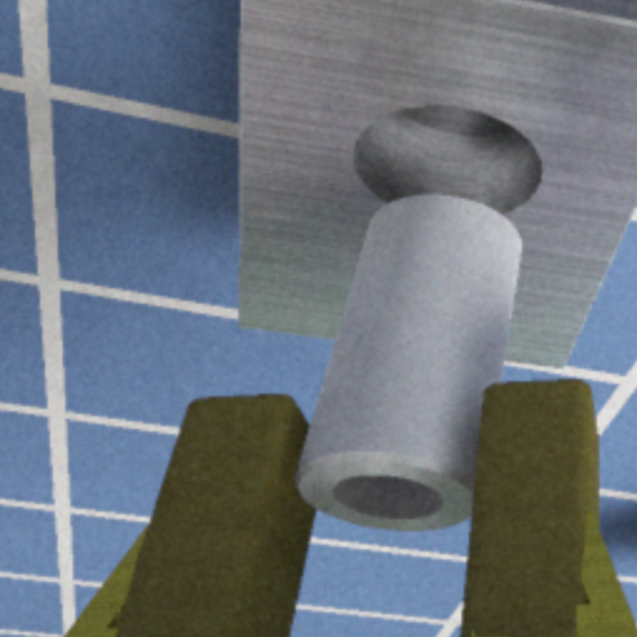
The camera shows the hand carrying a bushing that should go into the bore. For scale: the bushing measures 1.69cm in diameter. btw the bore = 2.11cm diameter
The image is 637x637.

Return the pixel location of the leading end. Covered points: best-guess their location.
(445, 240)
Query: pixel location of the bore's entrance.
(448, 167)
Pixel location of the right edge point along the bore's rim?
(541, 180)
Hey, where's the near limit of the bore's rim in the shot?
(459, 107)
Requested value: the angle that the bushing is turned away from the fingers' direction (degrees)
4
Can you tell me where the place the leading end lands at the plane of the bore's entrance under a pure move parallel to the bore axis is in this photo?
(453, 194)
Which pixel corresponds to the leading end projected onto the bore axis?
(439, 212)
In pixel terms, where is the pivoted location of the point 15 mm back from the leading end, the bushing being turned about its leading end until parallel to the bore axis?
(421, 374)
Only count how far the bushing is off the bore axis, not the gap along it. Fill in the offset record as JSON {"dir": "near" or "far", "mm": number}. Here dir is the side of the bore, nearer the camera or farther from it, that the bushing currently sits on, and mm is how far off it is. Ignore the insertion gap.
{"dir": "far", "mm": 5.1}
